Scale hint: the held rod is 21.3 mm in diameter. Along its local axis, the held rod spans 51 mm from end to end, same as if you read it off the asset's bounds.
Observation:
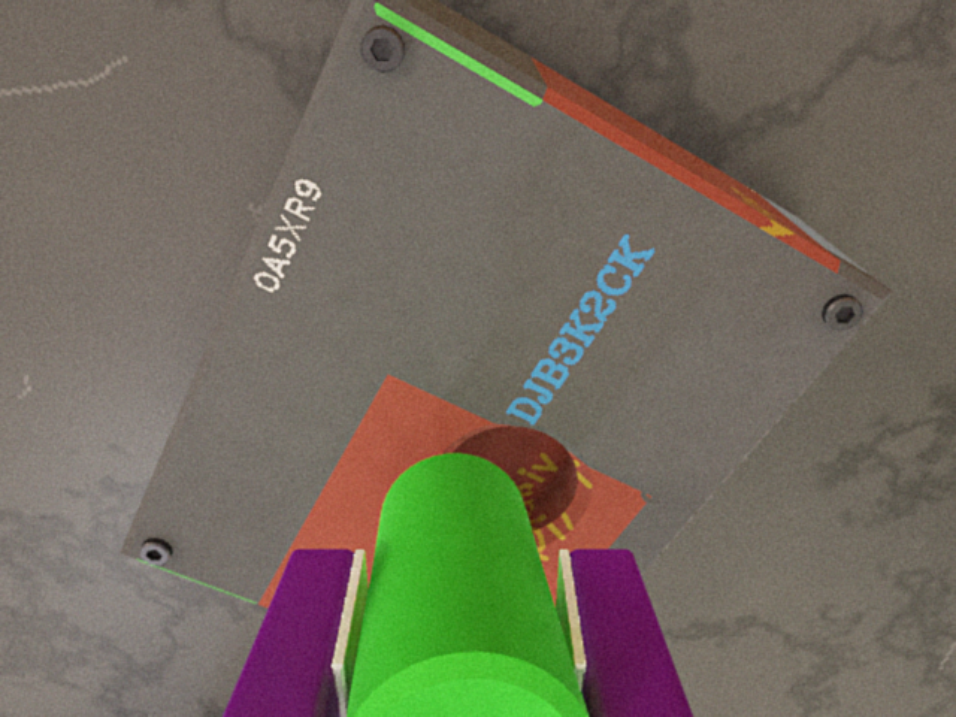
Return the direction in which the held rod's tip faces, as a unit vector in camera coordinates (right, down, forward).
[-0.06, -0.20, 0.98]
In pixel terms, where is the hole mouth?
[510, 490]
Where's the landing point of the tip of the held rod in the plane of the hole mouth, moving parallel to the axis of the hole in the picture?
[454, 484]
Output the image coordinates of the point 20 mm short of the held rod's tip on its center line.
[457, 586]
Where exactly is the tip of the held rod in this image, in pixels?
[453, 518]
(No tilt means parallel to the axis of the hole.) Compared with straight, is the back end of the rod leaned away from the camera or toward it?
Toward the camera
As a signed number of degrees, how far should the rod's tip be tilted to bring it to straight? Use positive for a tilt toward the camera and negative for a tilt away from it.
+17°
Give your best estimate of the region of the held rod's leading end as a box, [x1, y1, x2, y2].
[390, 459, 515, 575]
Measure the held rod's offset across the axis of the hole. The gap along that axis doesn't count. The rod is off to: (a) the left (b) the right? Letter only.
a
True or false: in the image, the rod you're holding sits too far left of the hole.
True
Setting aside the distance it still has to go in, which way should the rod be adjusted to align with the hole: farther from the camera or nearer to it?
Farther
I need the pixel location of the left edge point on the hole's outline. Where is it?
[441, 491]
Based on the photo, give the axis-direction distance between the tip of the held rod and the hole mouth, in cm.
0.82
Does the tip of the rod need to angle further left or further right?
Further right
